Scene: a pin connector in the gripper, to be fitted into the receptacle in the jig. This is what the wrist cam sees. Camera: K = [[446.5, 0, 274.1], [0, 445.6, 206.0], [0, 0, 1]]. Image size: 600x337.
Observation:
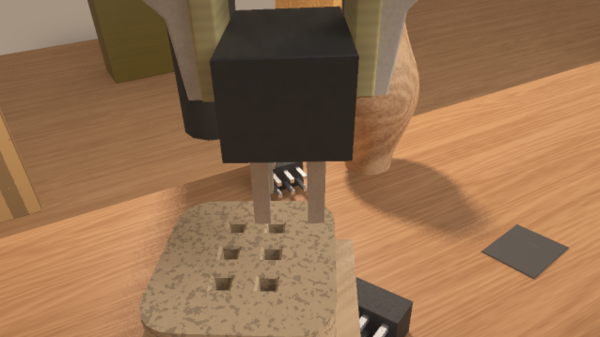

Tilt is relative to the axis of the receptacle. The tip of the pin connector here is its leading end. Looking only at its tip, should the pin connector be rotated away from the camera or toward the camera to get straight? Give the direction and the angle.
Toward the camera, 1.7°

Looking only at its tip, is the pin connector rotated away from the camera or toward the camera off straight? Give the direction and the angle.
Away from the camera, 1.7°

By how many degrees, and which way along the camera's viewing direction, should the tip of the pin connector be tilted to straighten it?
1.7° toward the camera

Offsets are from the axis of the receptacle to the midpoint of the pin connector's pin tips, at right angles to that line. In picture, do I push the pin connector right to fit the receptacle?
No

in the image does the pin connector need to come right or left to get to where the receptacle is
left

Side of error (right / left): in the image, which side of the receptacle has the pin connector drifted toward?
Right

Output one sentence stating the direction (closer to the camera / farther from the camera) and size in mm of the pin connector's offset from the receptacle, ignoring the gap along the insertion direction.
The pin connector is 2.3 mm closer to the camera.

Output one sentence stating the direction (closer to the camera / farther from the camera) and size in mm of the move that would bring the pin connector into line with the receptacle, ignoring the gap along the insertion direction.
Move it 2.3 mm farther from the camera.

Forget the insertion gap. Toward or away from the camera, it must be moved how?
Away from the camera

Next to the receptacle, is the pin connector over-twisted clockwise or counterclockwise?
counterclockwise

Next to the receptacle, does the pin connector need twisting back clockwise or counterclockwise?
clockwise

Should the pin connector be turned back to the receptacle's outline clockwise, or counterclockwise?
clockwise
